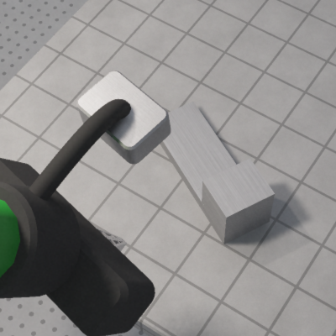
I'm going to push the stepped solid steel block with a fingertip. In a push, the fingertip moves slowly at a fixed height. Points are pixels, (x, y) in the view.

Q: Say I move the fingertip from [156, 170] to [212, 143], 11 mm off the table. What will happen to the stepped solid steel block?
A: It slides, and turns clockwise by about 30° (seen from above).
